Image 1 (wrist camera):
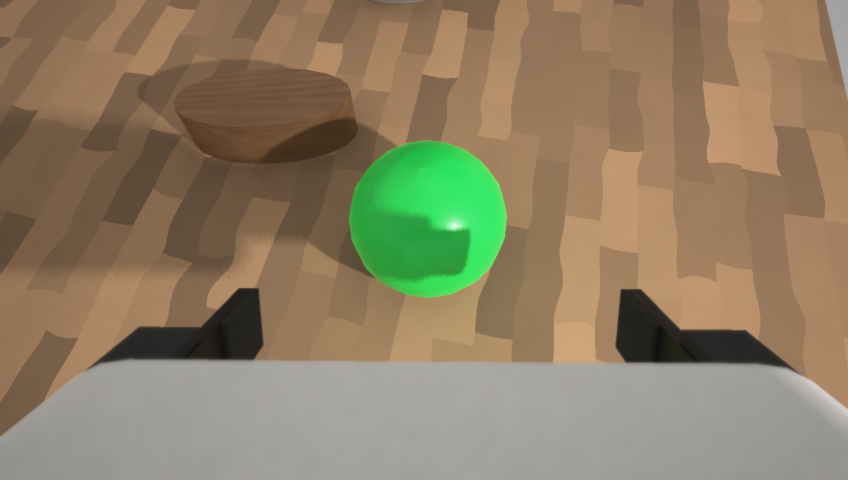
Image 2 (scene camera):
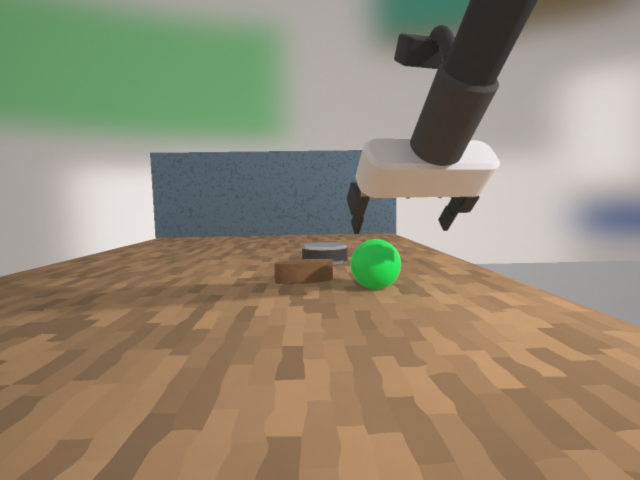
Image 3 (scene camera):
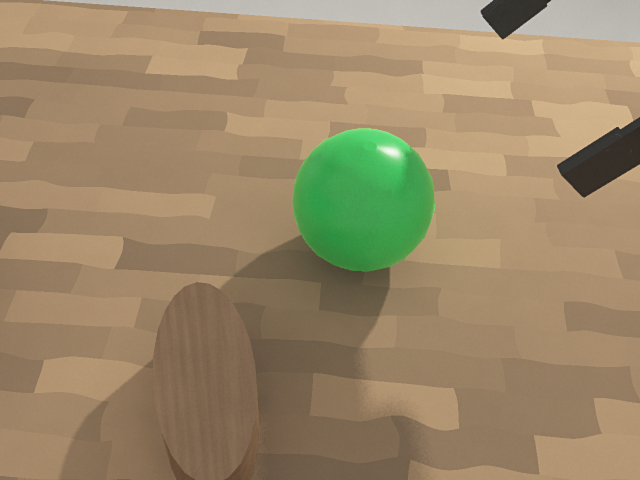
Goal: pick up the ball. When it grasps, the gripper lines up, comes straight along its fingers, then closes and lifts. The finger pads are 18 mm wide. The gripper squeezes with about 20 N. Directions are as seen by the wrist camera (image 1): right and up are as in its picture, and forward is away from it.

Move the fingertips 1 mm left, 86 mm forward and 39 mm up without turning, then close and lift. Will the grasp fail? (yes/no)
no

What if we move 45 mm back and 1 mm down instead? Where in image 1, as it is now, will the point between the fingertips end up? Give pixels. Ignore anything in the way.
[443, 353]

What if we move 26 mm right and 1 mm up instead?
[528, 315]

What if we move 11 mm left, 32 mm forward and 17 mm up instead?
[404, 255]

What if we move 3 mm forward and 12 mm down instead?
[437, 357]

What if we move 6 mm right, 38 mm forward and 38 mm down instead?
[451, 410]

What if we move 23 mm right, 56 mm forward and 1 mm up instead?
[494, 294]
